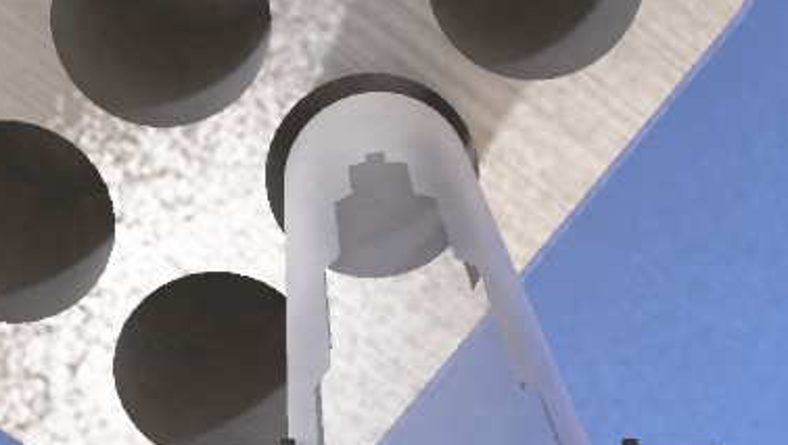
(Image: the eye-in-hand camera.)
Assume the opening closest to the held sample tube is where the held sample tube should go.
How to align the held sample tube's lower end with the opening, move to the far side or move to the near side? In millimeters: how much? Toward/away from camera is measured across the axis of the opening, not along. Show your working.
Leading end at (377, 180), opening at (372, 177)
Gap along the axis ≈ 5.1 mm
Pushed straight in, it lands at (376, 165)
Its miss has a component of 11.5 px to the near side
Scale that way ≈ 10.06 px/mm
Offset = 11.5 / 10.06 = 1.1 mm
=> 1.1 mm to the far side
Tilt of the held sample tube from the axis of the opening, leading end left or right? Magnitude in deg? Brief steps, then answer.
Leading end at (377, 180)
50 mm back along its center line: (418, 378)
If it were straight, that would be at (390, 396)
The difference has a component of 29.5 px right
At about 15.21 px/mm, that's 29.5 / 15.21 = 1.9 mm
Its back end leans asin(1.9 / 50) = 2° that way, so its leading end points left
=> 2° left
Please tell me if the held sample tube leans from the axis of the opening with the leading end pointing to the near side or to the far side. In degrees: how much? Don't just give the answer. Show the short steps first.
If it were straight, the held sample tube would be seen about 17° from end-on
It's seen about 15° from end-on
Its back end leans 17 - 15 = 2° to the near side, so its leading end points to the far side
=> 2° to the far side
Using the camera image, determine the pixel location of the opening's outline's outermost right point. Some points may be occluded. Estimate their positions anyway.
(479, 171)
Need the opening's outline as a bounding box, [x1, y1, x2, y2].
[265, 72, 479, 278]
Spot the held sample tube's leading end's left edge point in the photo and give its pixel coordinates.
(293, 186)
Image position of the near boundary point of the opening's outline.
(366, 72)
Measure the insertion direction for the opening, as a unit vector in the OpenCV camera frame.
[-0.02, -0.27, 0.96]
